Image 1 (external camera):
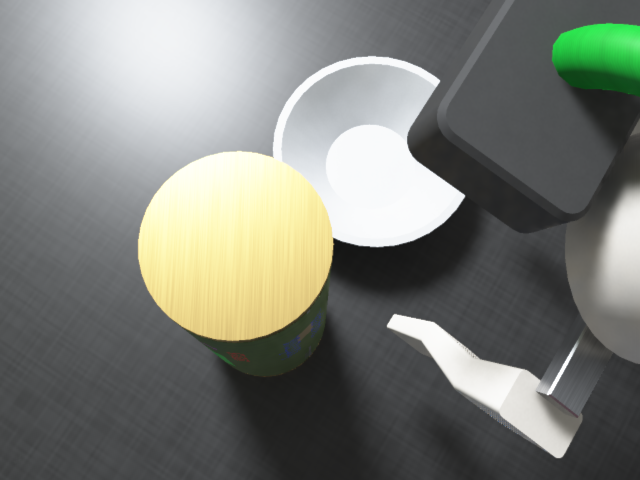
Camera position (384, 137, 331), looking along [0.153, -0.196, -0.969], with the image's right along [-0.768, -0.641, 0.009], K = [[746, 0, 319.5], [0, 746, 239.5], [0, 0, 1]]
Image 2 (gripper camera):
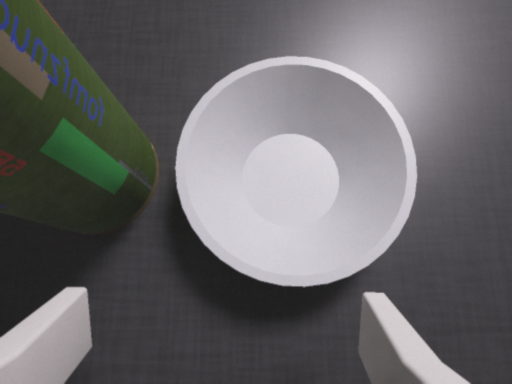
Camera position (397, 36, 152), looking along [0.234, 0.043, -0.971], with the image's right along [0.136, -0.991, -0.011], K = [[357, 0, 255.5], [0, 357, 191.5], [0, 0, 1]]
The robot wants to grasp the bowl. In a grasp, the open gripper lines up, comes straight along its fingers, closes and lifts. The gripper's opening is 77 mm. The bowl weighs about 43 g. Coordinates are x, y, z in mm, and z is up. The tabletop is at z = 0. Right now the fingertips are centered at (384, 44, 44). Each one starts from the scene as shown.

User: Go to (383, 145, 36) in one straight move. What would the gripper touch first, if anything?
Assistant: Nothing

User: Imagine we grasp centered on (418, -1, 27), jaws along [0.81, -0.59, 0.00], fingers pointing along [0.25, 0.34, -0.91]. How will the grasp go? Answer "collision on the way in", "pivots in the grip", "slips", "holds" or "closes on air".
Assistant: slips
